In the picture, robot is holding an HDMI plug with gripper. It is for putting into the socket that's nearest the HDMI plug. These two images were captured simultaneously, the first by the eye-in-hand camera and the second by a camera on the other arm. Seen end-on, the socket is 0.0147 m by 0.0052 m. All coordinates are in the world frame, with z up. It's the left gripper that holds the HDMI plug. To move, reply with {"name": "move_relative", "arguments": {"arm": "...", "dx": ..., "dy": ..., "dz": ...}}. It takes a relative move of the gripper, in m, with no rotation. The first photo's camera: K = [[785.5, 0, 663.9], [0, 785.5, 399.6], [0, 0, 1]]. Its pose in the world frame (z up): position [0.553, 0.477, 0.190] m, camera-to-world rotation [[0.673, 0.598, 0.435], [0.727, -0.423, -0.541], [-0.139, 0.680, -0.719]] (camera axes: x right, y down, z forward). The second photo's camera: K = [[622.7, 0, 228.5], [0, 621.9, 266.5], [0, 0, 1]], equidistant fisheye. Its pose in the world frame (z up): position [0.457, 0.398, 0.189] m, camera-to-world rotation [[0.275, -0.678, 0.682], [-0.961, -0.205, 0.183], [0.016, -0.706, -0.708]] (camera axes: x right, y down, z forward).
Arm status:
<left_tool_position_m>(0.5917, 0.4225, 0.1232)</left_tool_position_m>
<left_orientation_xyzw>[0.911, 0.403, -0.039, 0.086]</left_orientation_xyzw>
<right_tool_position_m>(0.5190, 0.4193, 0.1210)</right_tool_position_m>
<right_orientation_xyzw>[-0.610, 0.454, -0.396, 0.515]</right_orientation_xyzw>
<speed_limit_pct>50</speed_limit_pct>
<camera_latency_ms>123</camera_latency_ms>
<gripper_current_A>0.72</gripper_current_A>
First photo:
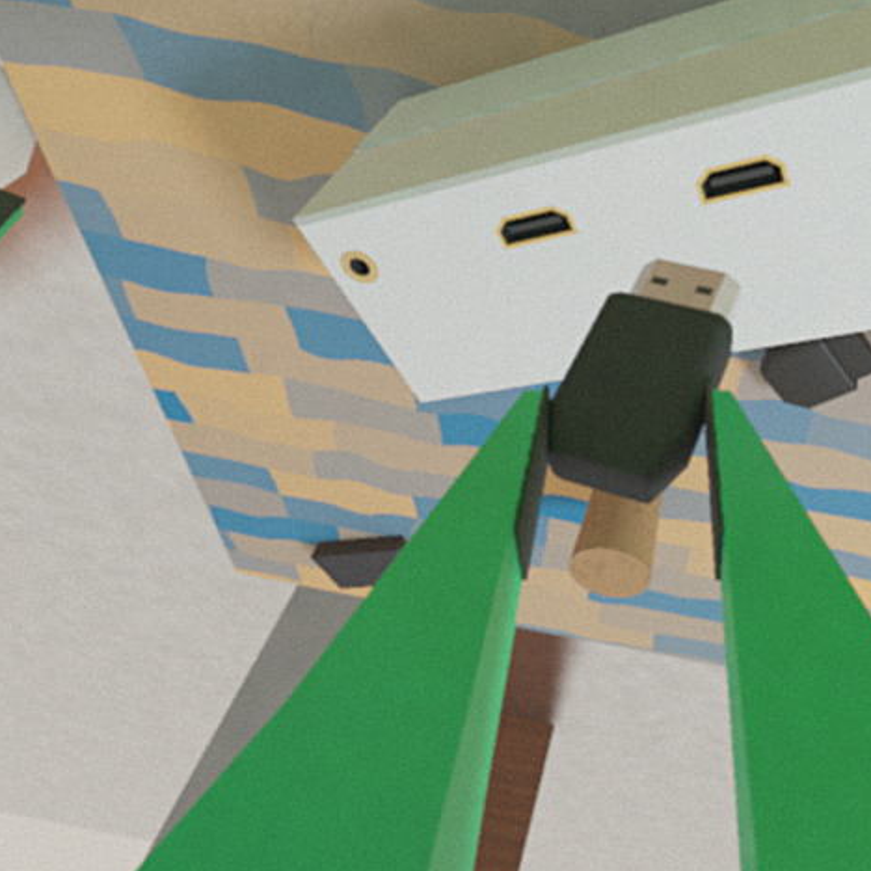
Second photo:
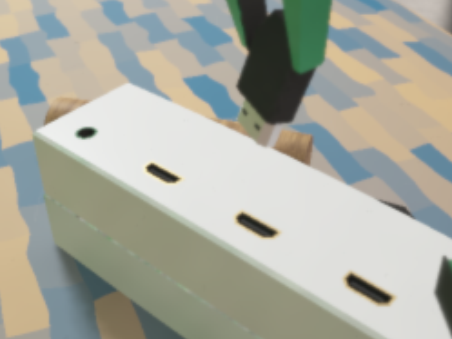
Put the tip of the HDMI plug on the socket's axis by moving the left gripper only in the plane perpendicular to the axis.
{"name": "move_relative", "arguments": {"arm": "left", "dx": 0.0069, "dy": -0.0006, "dz": 0.0000}}
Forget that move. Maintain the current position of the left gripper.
{"name": "move_relative", "arguments": {"arm": "left", "dx": 0.0000, "dy": 0.0000, "dz": 0.0000}}
